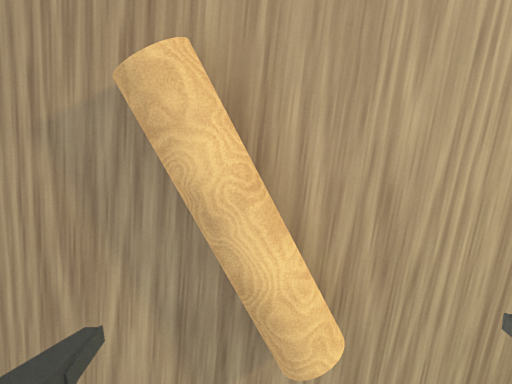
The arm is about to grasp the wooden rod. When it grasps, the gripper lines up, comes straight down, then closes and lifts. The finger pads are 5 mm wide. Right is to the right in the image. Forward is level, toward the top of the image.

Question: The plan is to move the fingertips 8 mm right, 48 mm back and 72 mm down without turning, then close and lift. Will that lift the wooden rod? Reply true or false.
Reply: false

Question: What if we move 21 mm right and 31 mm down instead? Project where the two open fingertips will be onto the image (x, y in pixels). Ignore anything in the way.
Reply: (203, 278) and (499, 269)

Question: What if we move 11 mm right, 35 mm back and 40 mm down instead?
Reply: (185, 351) and (444, 343)

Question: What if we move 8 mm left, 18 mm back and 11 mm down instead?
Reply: (100, 364) and (439, 354)

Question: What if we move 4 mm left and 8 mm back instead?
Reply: (92, 360) and (482, 348)
